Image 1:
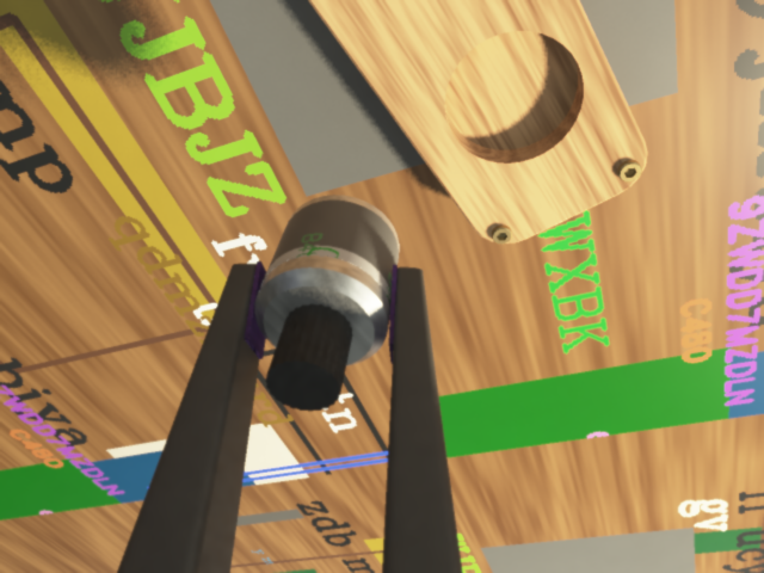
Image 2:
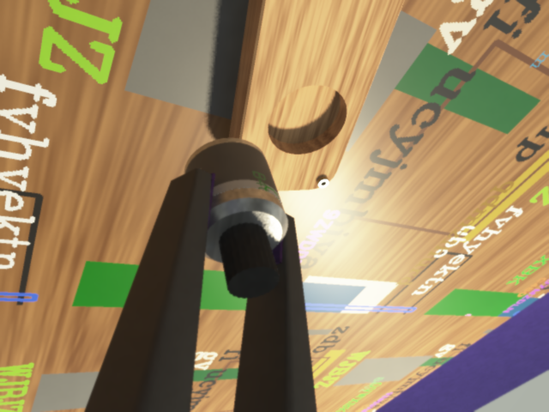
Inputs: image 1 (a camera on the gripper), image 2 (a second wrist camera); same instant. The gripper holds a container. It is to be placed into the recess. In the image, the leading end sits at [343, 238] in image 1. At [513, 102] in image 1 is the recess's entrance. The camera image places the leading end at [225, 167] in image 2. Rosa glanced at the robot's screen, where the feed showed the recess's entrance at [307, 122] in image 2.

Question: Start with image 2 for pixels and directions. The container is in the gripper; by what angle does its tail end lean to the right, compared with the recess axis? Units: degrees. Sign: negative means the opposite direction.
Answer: -0.4

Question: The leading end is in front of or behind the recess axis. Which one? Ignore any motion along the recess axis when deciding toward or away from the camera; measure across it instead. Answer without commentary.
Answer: In front

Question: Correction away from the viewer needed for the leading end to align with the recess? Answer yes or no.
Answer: Yes

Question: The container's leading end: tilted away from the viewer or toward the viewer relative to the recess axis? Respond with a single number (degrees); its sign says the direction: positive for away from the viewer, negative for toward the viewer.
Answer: 2.0

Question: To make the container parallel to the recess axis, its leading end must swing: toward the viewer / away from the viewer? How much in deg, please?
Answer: 2.0° toward
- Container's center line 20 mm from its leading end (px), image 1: [324, 306]
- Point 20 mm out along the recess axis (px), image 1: [524, 143]
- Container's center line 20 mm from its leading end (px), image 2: [238, 221]
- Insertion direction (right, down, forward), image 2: [-0.26, -0.71, 0.66]
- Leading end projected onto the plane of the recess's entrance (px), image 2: [207, 101]
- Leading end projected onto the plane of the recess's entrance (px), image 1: [359, 161]
